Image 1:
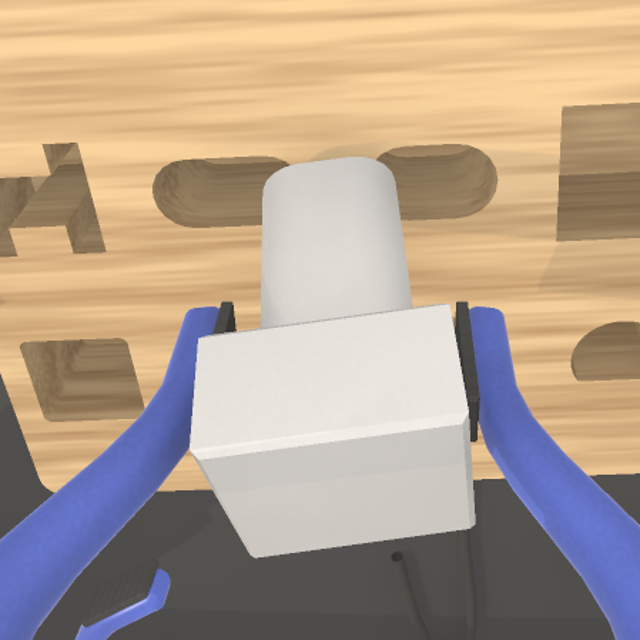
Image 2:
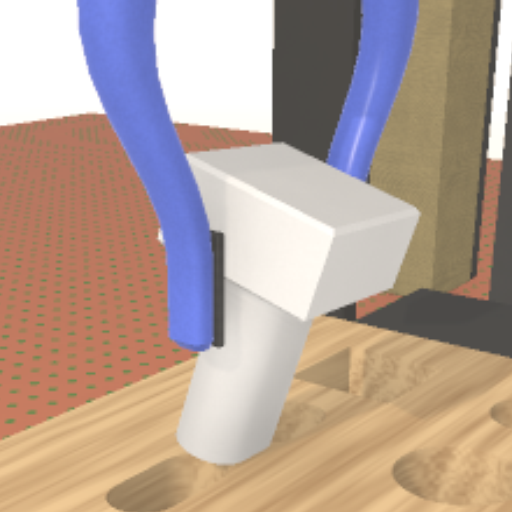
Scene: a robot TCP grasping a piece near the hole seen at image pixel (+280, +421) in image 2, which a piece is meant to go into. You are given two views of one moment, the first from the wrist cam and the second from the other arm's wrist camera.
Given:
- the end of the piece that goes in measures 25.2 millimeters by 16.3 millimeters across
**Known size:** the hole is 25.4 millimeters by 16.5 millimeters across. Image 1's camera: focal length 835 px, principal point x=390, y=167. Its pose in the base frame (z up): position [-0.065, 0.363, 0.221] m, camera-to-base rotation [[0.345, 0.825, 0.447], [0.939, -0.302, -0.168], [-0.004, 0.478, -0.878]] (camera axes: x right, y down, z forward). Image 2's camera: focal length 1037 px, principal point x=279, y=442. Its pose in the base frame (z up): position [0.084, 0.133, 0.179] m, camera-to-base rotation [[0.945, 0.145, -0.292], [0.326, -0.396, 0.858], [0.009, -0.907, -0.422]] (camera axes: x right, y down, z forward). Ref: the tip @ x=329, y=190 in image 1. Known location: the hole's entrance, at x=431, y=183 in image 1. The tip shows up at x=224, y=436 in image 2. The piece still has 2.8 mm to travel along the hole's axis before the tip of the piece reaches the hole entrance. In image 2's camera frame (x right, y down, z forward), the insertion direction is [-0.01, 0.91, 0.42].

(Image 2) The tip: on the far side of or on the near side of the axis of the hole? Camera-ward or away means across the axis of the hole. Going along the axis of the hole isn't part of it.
Near side
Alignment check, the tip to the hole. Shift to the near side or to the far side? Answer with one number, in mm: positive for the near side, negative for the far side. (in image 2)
-14.8
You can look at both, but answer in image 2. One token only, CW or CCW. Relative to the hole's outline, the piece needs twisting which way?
CW
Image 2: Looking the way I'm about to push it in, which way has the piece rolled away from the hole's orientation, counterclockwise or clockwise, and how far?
Counterclockwise, 3°.
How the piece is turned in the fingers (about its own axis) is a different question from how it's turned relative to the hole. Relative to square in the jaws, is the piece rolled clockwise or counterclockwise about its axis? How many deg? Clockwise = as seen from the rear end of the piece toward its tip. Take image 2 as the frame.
6° counterclockwise
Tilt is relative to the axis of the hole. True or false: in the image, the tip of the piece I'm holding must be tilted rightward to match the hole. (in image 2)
True
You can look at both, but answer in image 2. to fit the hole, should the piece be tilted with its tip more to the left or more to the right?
right
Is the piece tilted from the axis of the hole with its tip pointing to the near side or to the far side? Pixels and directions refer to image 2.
Far side
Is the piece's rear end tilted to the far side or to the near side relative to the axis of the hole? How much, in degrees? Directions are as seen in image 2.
6° to the near side
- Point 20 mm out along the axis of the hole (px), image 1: x=436, y=241
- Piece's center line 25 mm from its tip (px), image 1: x=336, y=297
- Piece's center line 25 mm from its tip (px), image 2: x=256, y=337
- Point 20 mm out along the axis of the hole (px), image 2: x=281, y=340
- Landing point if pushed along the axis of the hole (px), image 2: x=224, y=448
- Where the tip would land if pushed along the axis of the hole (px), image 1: x=330, y=183
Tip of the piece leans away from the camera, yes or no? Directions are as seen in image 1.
No
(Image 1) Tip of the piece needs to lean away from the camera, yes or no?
Yes
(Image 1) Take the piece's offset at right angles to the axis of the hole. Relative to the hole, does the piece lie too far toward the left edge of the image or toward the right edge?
It lies too far toward the left edge.
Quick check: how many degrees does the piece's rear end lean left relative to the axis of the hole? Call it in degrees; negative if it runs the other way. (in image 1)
-6
